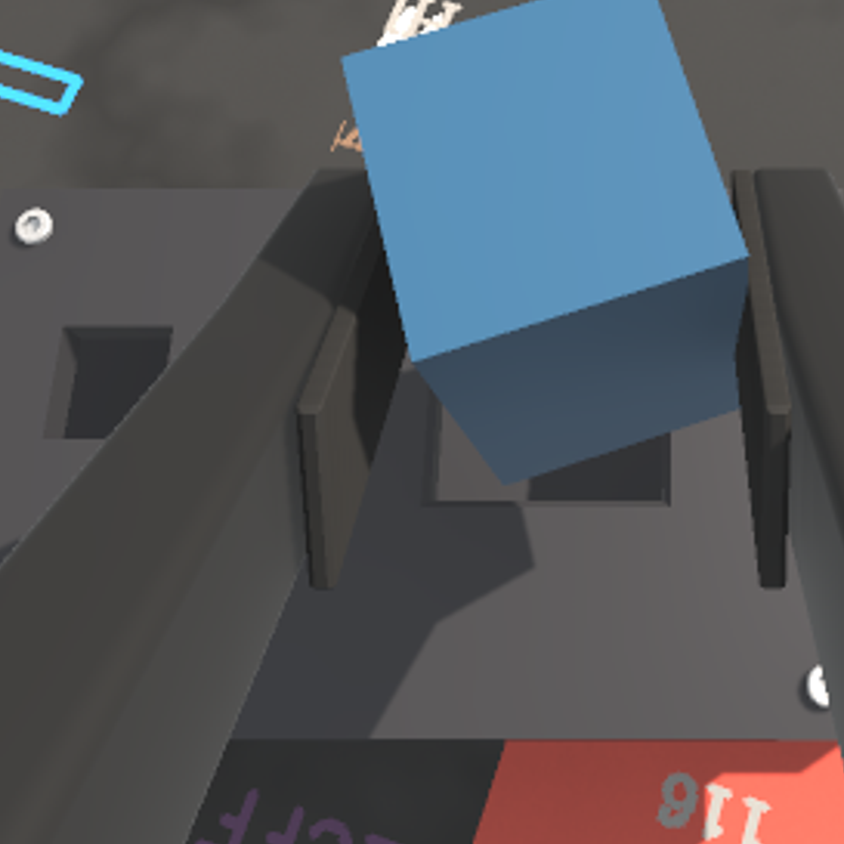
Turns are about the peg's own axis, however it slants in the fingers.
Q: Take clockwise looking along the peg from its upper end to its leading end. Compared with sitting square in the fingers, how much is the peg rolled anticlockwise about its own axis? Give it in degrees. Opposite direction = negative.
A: 17
